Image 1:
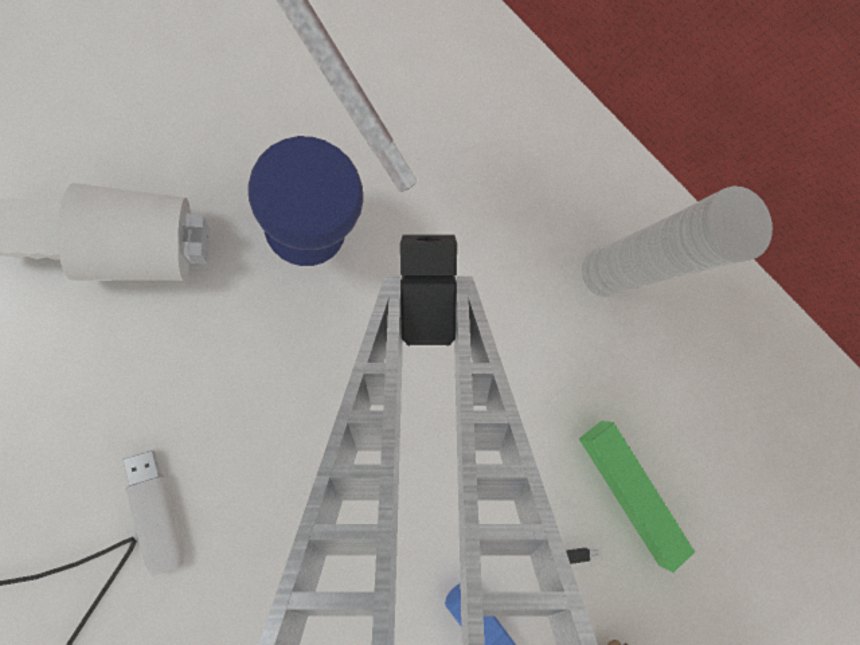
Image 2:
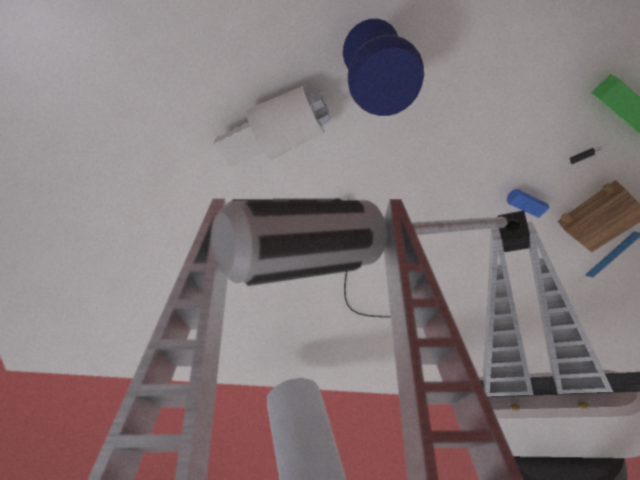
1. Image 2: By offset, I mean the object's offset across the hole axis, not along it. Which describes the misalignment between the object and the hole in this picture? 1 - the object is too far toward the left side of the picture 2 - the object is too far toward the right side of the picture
1
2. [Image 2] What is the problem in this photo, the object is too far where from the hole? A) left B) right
A
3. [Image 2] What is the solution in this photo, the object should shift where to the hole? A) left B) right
B
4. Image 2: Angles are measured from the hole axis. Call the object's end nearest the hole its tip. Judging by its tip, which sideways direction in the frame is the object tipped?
Right
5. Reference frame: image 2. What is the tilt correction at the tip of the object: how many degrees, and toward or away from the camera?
18° toward the camera
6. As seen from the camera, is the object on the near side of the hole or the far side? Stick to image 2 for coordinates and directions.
near
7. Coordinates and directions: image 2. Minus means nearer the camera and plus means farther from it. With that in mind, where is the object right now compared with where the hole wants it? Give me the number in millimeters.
-1.6 mm
